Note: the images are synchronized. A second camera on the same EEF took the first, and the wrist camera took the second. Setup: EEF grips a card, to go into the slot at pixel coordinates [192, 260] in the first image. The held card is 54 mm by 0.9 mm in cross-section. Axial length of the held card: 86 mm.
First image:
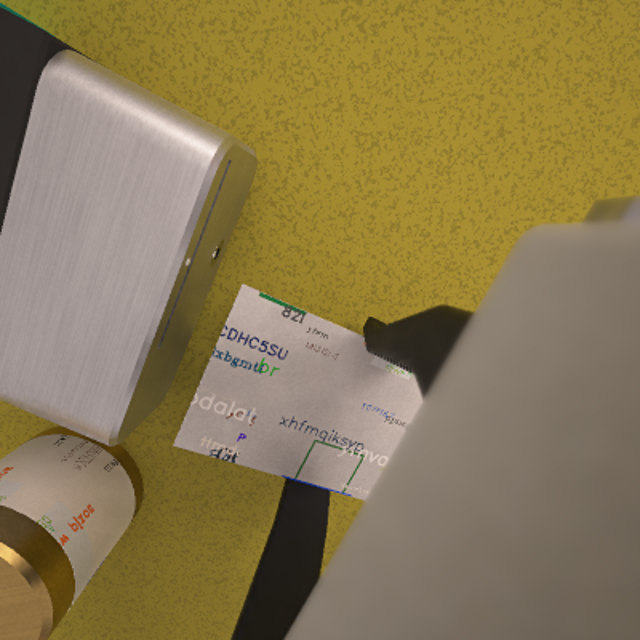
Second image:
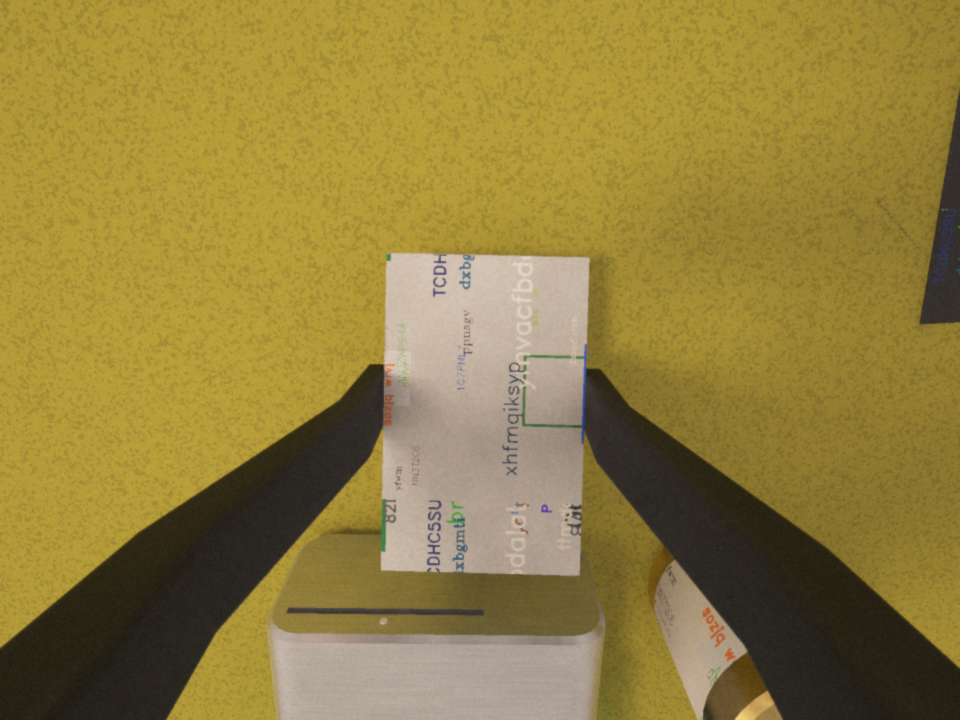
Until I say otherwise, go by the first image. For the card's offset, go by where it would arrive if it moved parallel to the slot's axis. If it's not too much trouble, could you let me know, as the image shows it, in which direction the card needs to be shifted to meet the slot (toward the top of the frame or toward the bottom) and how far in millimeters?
Toward the top of the frame, 26 mm

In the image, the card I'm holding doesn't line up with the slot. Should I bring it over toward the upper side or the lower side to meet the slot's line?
upper

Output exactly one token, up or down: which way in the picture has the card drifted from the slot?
down

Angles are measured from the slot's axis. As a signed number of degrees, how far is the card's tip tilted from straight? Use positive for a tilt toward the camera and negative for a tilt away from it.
+14°

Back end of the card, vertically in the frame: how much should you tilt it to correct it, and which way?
4°, down

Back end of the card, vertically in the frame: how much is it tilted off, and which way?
4°, up

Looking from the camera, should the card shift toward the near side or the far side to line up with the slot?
Near side

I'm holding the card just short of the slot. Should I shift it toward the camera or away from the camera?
I should shift it toward the camera.
